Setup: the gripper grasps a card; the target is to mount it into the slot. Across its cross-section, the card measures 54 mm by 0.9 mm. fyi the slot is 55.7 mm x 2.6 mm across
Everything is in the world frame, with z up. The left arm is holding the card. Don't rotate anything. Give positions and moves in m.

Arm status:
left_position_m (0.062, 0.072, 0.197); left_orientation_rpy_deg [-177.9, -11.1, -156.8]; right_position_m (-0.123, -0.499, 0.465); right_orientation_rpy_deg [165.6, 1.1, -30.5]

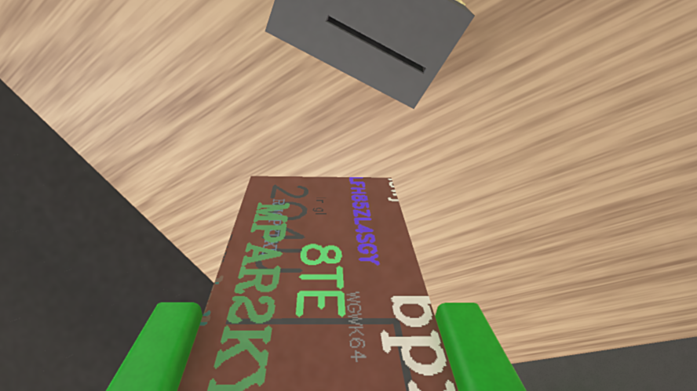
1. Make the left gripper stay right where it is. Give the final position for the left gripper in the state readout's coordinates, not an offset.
(0.062, 0.072, 0.197)
